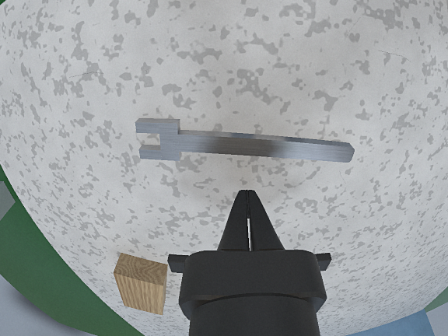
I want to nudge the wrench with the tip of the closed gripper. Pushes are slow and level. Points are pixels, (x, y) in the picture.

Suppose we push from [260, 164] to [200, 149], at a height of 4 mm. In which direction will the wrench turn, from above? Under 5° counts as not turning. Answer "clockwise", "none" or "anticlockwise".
none
